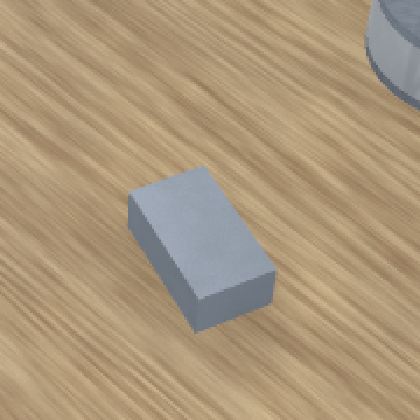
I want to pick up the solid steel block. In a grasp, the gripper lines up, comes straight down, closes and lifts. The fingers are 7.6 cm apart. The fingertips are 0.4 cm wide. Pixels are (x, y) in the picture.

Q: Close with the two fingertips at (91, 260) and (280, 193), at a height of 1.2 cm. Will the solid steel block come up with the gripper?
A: Yes.
